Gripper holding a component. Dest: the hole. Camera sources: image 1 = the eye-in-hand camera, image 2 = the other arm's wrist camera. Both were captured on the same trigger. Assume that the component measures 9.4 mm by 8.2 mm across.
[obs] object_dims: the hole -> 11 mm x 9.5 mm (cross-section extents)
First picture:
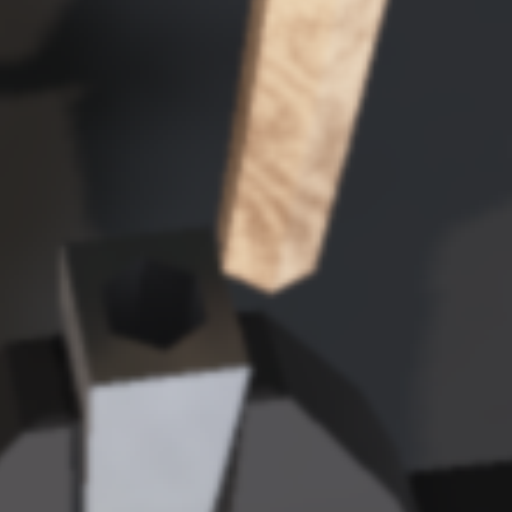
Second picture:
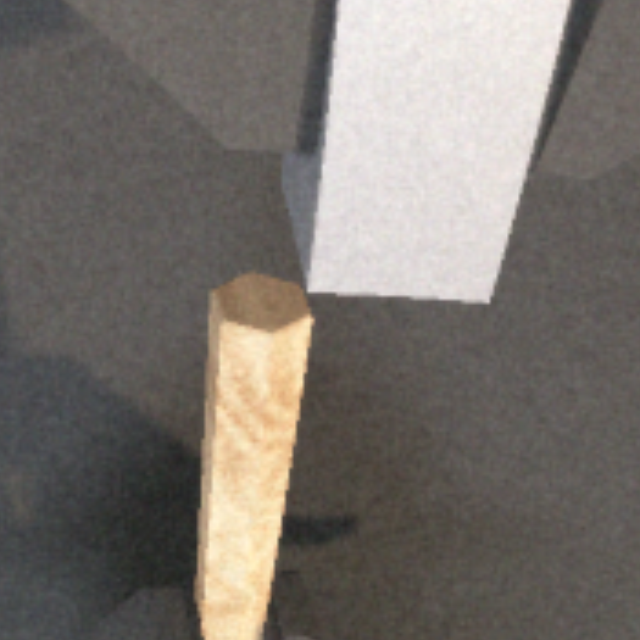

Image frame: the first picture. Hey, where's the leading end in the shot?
[264, 250]
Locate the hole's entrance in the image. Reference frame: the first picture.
[153, 303]
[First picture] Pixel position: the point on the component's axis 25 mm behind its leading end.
[304, 62]
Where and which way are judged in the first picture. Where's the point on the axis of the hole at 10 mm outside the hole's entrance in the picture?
[160, 243]
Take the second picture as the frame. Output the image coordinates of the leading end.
[261, 301]
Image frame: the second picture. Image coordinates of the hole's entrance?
[381, 237]
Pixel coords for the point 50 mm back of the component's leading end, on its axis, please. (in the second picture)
[230, 602]
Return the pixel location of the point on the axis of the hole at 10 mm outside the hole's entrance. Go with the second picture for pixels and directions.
[365, 322]
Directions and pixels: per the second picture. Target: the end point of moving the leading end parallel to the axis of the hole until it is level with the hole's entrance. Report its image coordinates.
[266, 235]
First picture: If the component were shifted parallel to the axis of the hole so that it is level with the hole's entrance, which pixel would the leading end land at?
[254, 295]
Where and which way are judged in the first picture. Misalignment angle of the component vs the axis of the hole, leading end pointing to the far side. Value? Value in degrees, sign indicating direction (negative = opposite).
-1
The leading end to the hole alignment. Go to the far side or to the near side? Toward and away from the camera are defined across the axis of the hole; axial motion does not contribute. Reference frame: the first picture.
Near side
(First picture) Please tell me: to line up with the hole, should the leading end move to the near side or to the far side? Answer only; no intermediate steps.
Near side
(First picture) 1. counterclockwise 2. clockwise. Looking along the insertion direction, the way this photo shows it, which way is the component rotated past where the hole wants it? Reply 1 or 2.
2
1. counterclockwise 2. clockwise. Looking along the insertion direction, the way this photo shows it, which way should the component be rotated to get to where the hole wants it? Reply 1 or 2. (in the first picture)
1
